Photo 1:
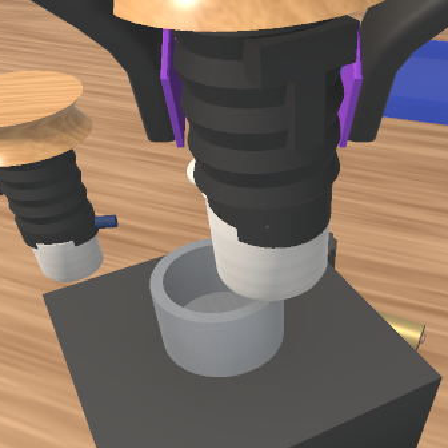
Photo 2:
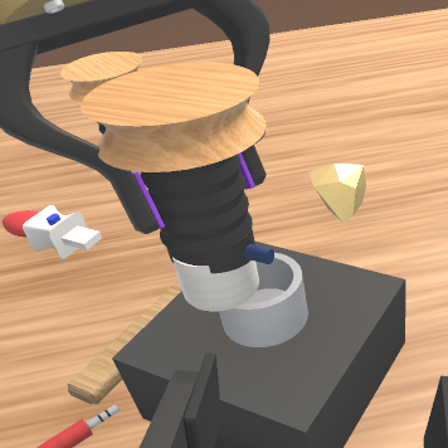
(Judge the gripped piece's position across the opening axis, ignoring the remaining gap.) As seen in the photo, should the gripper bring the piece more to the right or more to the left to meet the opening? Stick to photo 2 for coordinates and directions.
It should bring it more to the right.
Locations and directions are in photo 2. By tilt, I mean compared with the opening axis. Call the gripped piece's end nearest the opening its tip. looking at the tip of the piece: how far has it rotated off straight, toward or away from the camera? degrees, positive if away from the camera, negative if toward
-2°
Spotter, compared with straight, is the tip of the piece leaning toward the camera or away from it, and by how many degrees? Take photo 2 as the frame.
Toward the camera, 2°
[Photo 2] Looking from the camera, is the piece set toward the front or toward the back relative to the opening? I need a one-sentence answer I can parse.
It is set toward the front.
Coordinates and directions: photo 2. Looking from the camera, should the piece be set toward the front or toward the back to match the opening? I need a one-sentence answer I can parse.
It should be set toward the back.
